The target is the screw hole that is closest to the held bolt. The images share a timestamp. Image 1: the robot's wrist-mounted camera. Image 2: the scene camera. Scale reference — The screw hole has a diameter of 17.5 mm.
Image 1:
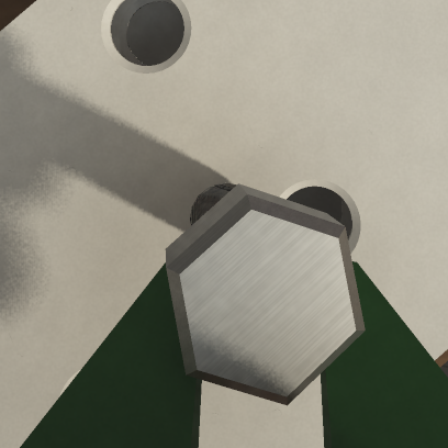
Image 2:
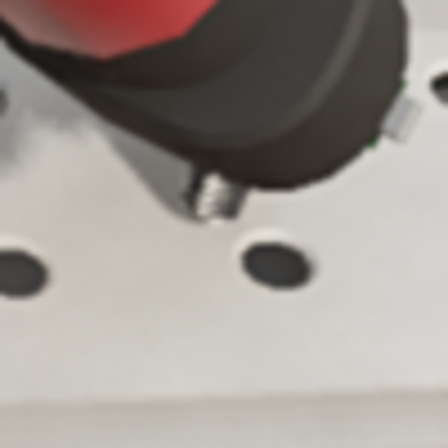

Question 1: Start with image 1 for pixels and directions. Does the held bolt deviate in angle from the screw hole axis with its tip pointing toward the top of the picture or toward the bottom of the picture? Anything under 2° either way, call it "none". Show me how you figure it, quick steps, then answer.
Tip at [225, 217]
50 mm back along its center line: [253, 272]
If it were straight, that would be at [209, 279]
The difference has a component of 5.5 px toward the top of the picture
At about 6.55 px/mm, that's 5.5 / 6.55 = 0.8 mm
Its tail end leans asin(0.8 / 50) = 1° that way, so its tip points toward the bottom of the picture
So: none

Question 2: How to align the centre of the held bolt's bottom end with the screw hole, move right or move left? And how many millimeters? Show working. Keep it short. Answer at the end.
Tip at [225, 217], screw hole at [315, 225]
Gap along the axis ≈ 4.6 mm
Pushed straight in, it lands at [226, 213]
Its miss has a component of 88.8 px left
Scale that way ≈ 4.34 px/mm
Offset = 88.8 / 4.34 = 20.5 mm
So: Right, 20.5 mm

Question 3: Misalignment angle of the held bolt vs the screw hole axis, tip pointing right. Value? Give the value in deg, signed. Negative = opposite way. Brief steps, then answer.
Tip at [225, 217]
50 mm back along its center line: [253, 272]
If it were straight, that would be at [209, 279]
The difference has a component of 44.6 px right
At about 6.47 px/mm, that's 44.6 / 6.47 = 6.9 mm
Its tail end leans asin(6.9 / 50) = 8° that way, so its tip points left
So: -8

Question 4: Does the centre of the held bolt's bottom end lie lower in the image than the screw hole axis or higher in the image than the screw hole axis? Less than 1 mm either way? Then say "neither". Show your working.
Tip at [225, 217], screw hole at [315, 225]
Gap along the axis ≈ 4.6 mm
Pushed straight in, it lands at [226, 213]
Its miss has a component of 11.6 px toward the top of the picture
Scale that way ≈ 4.38 px/mm
Offset = 11.6 / 4.38 = 2.6 mm
So: Higher
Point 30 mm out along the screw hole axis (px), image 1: [327, 257]
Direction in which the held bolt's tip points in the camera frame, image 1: [-0.14, 0.06, 0.99]
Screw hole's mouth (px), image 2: [276, 259]
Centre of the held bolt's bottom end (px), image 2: [210, 201]
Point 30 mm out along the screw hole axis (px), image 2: [299, 167]
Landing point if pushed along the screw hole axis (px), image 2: [206, 215]

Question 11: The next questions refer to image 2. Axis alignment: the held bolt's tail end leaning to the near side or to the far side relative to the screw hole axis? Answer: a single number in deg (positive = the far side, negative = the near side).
-2
